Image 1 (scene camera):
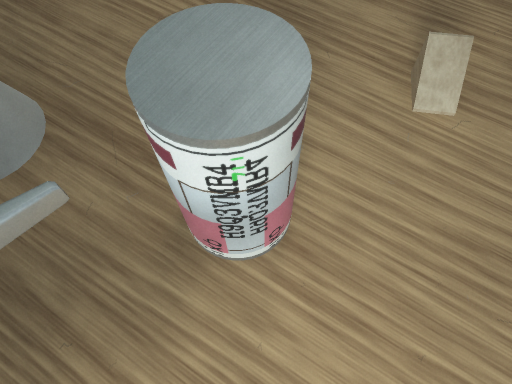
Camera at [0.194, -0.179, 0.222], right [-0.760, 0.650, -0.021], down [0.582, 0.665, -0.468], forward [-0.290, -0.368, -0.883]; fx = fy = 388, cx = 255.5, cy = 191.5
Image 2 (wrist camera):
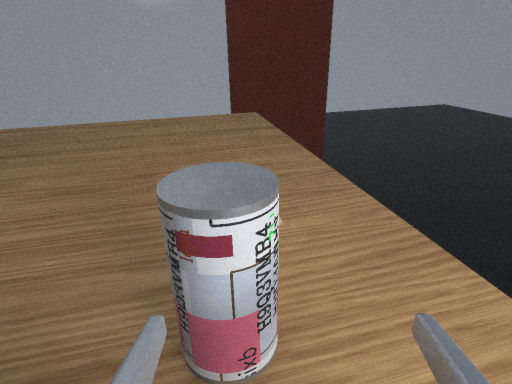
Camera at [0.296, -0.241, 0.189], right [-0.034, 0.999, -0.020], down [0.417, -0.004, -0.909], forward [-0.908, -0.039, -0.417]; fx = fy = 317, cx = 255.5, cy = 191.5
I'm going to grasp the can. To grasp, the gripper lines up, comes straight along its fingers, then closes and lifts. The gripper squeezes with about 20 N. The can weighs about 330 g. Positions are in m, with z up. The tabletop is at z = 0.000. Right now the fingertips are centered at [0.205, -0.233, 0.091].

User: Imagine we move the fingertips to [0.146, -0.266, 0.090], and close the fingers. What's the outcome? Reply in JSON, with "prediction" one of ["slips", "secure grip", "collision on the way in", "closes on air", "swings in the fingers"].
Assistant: {"prediction": "secure grip"}

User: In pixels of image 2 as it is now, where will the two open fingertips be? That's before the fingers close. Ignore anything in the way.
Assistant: [139, 240] and [309, 238]

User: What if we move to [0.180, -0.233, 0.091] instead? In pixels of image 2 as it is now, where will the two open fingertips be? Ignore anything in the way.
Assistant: [181, 281] and [390, 279]

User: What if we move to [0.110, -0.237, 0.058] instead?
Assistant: [206, 250] and [342, 249]

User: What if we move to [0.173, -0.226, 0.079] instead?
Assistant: [202, 290] and [397, 288]

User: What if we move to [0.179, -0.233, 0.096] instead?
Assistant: [180, 271] and [391, 268]

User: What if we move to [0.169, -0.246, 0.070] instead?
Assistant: [167, 297] and [351, 296]

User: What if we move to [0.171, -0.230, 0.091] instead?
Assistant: [193, 268] and [391, 266]

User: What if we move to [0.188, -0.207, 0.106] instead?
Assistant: [235, 264] and [467, 262]

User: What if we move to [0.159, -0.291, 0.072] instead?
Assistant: [92, 281] and [265, 280]
